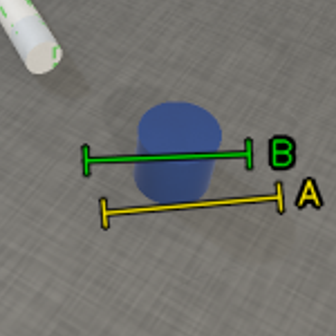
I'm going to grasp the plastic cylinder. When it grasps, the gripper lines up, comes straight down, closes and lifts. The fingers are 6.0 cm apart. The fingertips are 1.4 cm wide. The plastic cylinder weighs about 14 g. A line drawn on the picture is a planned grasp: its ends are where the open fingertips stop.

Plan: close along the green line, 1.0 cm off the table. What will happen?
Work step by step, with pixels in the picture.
Open fingertips: (86, 160) and (249, 154)
Way in: clear.
The fingers overlap it by 1.4 cm from their tips.
Width at the pads: 2.8 cm
Once gripped, the pads press on it head-on.
Weight: about 14 g
Center of mass: (175, 154), 0.0 cm horizontally from the middle of where it's gripped
The pads can hold that.
Answer: It's held firmly, and lifts cleanly.
